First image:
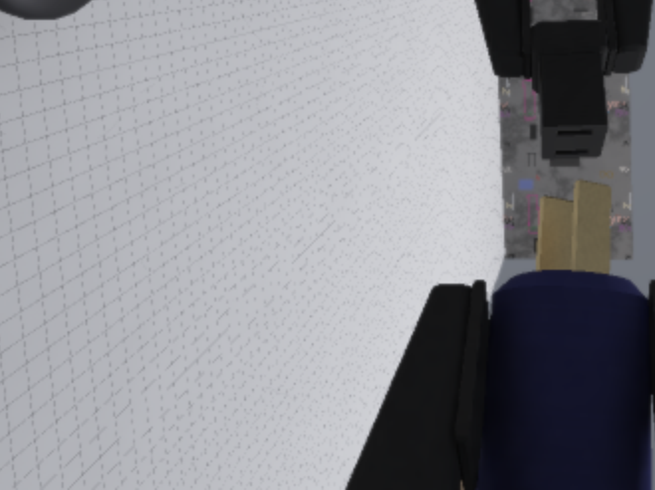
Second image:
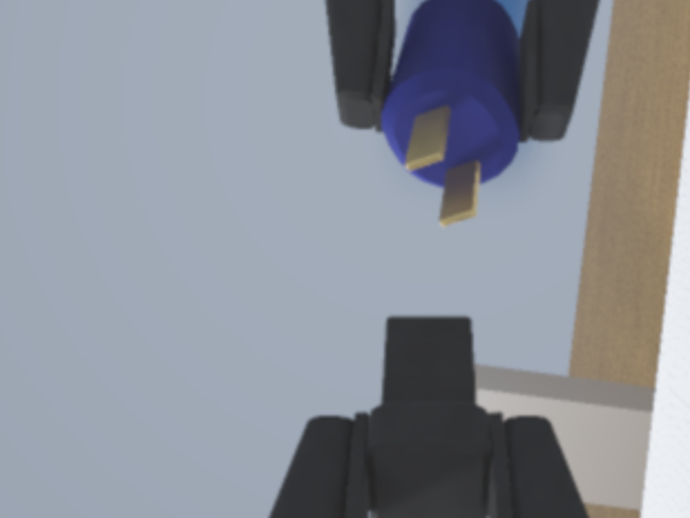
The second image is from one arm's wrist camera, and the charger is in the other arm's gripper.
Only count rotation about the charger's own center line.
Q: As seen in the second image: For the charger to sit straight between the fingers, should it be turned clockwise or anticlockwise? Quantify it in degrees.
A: Clockwise, 28.9°
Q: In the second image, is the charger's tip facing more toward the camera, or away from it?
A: Toward
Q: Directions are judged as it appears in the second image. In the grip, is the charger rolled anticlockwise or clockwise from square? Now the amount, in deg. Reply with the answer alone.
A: Anticlockwise, 28.9°
